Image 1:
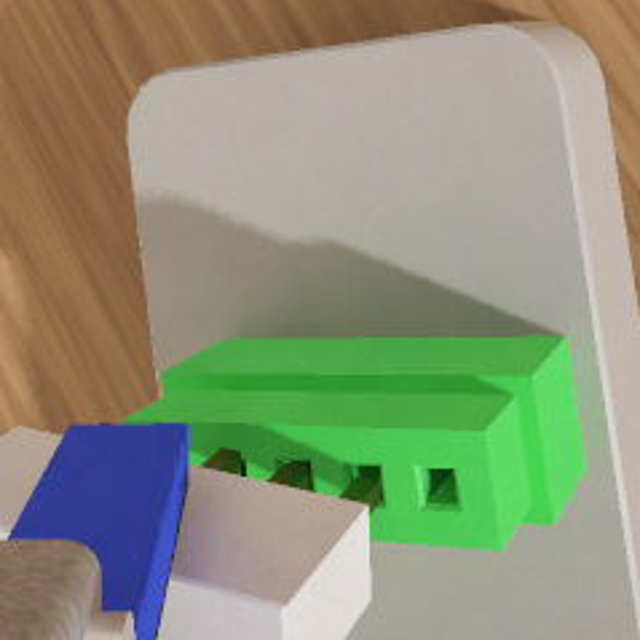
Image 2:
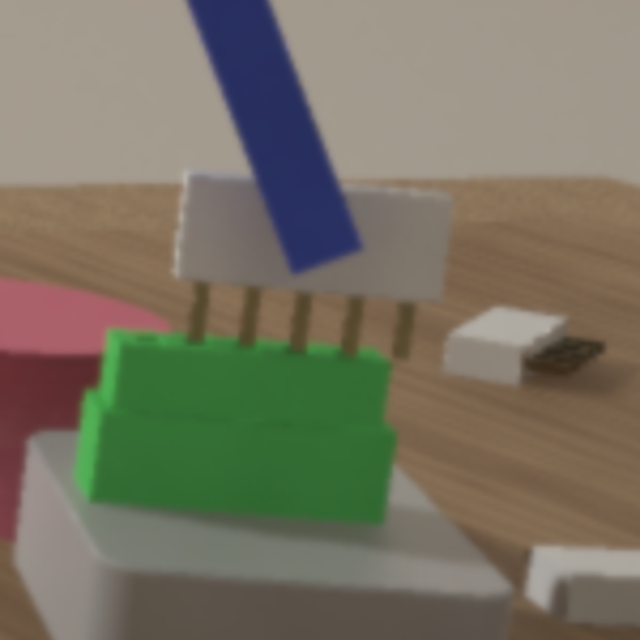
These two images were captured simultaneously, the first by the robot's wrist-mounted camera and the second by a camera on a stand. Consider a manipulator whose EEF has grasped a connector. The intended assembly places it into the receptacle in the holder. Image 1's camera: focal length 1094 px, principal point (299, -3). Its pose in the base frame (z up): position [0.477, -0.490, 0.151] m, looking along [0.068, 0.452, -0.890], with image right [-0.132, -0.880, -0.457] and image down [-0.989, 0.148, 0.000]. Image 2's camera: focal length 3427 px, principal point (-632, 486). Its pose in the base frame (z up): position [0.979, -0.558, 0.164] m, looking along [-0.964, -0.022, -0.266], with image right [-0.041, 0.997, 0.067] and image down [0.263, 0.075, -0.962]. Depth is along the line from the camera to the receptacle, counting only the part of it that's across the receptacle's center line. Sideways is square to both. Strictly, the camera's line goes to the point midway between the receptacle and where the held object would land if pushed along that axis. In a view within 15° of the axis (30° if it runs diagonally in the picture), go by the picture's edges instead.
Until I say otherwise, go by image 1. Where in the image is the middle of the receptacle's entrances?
(295, 479)
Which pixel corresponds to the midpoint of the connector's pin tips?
(231, 460)
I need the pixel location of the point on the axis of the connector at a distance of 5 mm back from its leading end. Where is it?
(207, 481)
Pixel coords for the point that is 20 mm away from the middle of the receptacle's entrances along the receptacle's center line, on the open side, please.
(192, 567)
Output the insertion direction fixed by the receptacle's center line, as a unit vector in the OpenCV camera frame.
[0.46, 0.00, 0.89]
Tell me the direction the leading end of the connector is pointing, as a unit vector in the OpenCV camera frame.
[0.45, -0.07, 0.89]
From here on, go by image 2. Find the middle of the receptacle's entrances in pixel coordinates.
(248, 345)
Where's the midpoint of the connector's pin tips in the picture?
(297, 349)
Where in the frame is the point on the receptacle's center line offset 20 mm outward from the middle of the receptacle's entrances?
(265, 224)
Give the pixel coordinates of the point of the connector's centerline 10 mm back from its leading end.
(305, 287)
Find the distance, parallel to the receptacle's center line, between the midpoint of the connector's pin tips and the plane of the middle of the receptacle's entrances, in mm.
0 mm
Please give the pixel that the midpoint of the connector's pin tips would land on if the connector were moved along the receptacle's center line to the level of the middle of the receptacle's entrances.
(297, 352)
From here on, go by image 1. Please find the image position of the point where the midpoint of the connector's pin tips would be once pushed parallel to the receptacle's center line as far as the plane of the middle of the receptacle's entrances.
(233, 458)
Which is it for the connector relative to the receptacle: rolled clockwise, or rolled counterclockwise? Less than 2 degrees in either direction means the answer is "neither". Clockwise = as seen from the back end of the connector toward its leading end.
Clockwise
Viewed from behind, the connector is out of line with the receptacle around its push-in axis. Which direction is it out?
Clockwise
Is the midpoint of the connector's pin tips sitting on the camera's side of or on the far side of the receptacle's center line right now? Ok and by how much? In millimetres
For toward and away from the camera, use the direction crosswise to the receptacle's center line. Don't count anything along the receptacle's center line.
Far side, 5 mm
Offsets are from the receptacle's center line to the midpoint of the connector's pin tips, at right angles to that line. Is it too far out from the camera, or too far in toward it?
Too far out from the camera, 5 mm.
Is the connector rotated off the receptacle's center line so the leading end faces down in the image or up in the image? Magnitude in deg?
Up, 3 degrees
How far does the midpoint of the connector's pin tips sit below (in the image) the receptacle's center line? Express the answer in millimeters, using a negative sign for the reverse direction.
-6
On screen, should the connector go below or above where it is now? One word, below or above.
below
